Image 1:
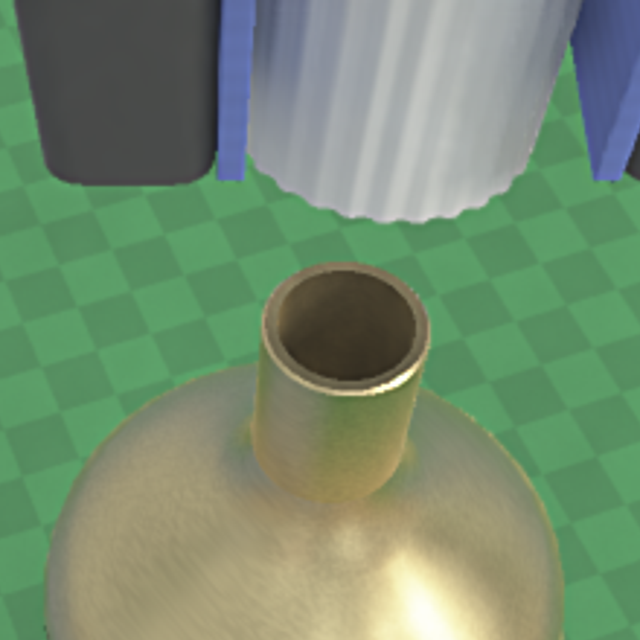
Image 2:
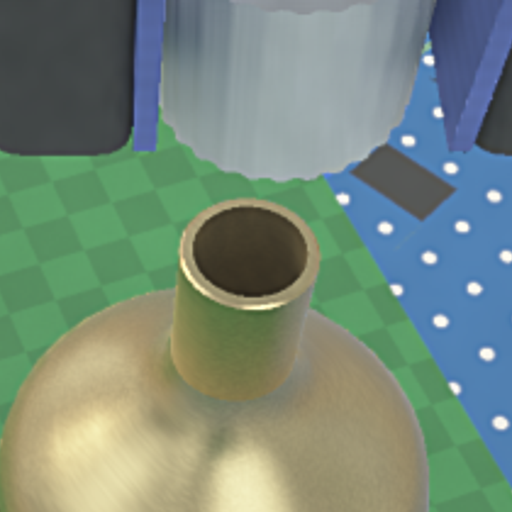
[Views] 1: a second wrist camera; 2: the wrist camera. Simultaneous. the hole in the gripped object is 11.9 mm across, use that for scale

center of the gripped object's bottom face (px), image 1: (380, 113)
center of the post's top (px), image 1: (346, 324)
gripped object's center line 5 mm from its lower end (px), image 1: (399, 26)
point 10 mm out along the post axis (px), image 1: (366, 207)
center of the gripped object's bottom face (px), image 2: (281, 76)
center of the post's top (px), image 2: (250, 250)
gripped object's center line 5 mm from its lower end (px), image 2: (289, 12)
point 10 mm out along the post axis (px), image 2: (267, 151)
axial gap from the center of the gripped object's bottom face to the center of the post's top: 16.5 mm
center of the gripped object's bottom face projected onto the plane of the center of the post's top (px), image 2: (250, 253)
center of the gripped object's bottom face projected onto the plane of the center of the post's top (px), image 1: (346, 321)
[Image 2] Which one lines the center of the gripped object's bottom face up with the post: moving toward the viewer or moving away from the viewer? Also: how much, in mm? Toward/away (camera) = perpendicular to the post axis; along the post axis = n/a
away, 0.2 mm
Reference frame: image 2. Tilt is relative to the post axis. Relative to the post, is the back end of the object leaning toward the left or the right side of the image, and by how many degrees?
Toward the left side, 2 degrees
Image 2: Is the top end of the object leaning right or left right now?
Left
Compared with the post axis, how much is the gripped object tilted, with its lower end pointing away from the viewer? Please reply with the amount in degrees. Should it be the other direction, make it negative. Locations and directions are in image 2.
+5
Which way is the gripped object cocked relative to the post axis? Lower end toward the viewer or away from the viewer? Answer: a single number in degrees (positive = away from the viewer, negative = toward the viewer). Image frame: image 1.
-5
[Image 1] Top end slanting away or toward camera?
away
